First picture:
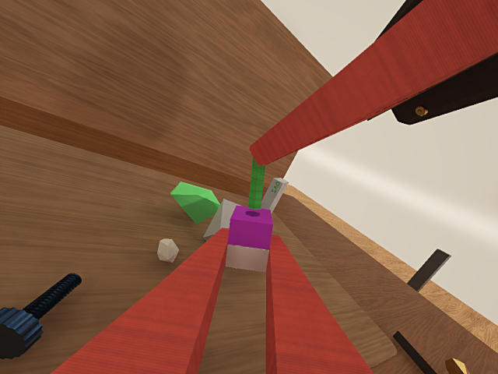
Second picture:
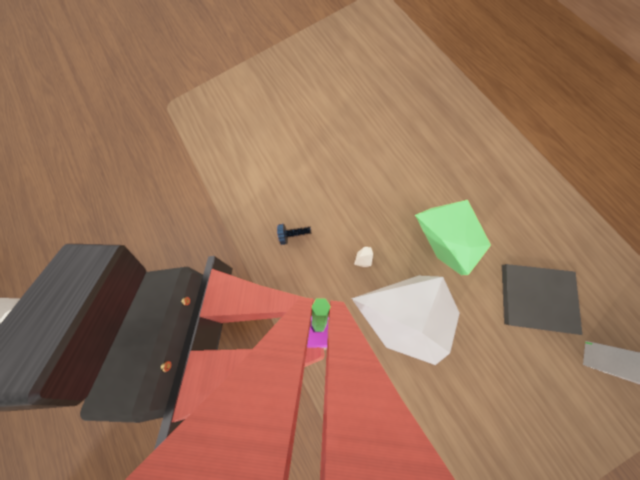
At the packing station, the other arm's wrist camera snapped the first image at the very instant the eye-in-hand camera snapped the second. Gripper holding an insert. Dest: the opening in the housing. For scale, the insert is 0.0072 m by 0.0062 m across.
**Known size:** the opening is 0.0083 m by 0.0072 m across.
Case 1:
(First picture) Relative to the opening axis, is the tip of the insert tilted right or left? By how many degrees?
Right, 2°
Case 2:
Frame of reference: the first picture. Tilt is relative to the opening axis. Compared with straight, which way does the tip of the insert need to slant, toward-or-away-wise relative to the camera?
Away from the camera
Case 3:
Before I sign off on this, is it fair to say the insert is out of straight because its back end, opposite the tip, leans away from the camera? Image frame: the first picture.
Yes
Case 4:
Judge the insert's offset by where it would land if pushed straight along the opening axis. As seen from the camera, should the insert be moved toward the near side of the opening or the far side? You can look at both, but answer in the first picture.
near
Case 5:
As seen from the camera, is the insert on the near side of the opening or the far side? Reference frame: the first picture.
far
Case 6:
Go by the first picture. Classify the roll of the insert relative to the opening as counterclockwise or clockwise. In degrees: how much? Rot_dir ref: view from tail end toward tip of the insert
Counterclockwise, 1°
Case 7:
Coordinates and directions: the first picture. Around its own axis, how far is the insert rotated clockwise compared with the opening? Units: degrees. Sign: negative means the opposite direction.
-1
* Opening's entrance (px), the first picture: [252, 213]
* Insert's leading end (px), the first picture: [254, 207]
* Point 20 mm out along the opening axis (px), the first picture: [257, 173]
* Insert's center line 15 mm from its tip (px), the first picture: [257, 177]
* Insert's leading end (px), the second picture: [319, 324]
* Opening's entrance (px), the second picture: [317, 324]
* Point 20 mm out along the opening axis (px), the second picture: [315, 316]
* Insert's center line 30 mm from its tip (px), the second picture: [320, 308]
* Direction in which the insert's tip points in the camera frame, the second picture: [-0.02, 0.54, 0.84]
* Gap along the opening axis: 2.9 mm
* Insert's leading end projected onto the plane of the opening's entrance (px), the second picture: [319, 325]
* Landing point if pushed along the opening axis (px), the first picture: [253, 213]
